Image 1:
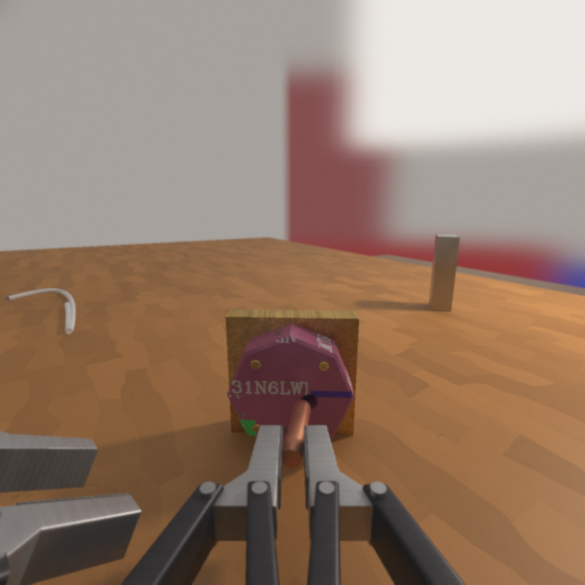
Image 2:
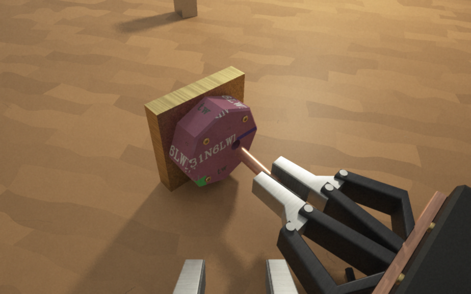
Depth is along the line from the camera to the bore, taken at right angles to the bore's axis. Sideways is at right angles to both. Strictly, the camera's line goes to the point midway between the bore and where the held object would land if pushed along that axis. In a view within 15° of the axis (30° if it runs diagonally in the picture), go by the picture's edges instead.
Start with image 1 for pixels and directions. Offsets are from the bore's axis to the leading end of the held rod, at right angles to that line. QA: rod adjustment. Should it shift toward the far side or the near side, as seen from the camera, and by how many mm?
Far side, 1.1 mm

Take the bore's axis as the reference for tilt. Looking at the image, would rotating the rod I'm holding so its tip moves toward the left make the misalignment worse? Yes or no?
No

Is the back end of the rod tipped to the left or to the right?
left

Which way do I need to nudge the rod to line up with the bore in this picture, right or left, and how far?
Right, 3.1 mm

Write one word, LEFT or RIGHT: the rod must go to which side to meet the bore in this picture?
RIGHT
